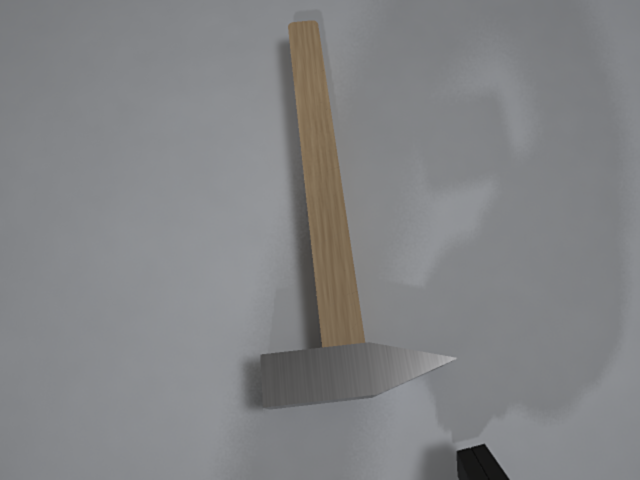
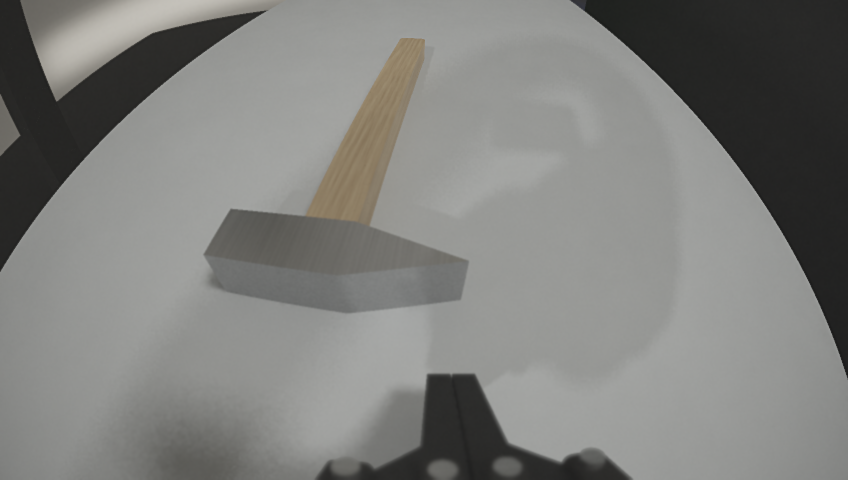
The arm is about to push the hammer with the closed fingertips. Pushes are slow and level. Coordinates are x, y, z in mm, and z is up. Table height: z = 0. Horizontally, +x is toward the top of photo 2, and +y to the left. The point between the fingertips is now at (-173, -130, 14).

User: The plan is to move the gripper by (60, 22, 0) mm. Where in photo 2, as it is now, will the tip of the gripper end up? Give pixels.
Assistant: (382, 230)

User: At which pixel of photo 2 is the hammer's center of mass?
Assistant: (326, 228)

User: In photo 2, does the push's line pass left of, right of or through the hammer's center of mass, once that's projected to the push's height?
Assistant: Right of it

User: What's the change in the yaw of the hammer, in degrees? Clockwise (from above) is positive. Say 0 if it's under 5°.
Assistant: -22
